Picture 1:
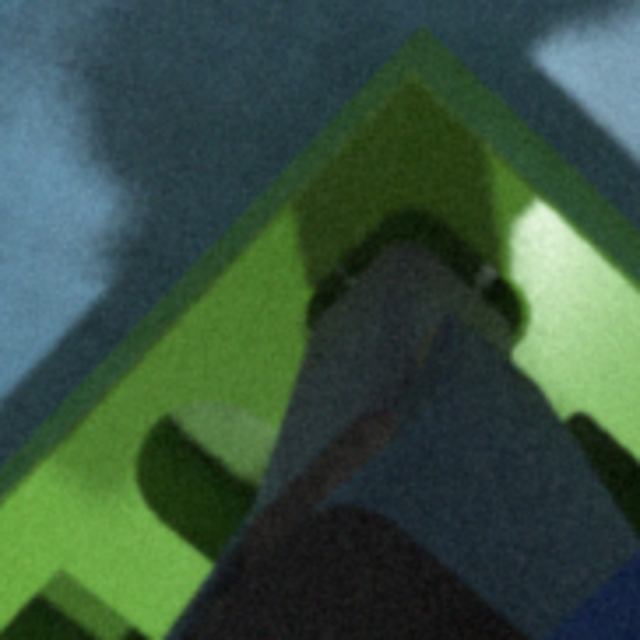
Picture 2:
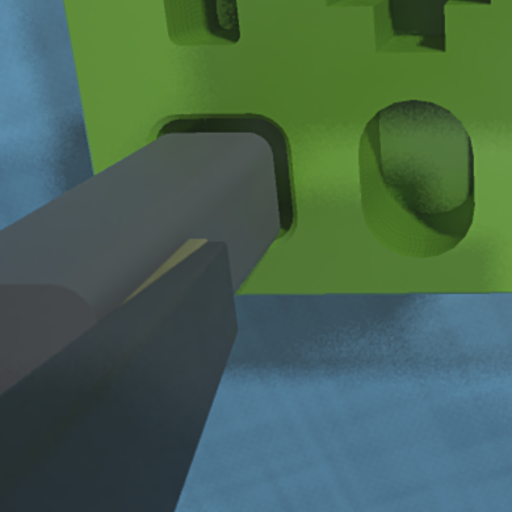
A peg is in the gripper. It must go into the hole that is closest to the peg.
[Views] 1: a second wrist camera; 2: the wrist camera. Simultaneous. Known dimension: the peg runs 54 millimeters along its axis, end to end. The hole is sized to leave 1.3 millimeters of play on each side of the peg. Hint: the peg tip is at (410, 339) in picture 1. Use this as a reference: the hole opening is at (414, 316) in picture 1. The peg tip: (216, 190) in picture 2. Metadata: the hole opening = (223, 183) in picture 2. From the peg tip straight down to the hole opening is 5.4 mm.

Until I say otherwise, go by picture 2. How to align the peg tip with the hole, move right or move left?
Left
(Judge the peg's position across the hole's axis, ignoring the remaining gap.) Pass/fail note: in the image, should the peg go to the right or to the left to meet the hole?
To the left
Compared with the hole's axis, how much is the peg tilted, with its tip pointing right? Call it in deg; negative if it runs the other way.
0
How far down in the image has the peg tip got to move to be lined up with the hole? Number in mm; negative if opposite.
1
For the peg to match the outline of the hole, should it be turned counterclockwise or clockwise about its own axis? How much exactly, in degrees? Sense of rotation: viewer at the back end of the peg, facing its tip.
0°
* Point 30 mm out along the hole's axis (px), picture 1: (404, 403)
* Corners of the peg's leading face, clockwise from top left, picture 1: (406, 229), (523, 336), (414, 444), (296, 341)
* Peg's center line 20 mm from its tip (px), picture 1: (403, 398)
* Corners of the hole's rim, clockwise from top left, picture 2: (148, 120), (281, 118), (294, 243), (167, 244)
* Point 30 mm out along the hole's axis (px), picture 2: (141, 255)
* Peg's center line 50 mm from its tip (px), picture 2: (31, 355)
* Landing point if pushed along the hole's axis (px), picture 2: (228, 180)
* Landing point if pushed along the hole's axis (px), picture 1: (411, 325)
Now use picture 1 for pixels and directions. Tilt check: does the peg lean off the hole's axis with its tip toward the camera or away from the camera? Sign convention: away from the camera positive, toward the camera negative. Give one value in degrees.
0
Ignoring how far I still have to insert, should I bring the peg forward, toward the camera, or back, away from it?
I should bring it forward.
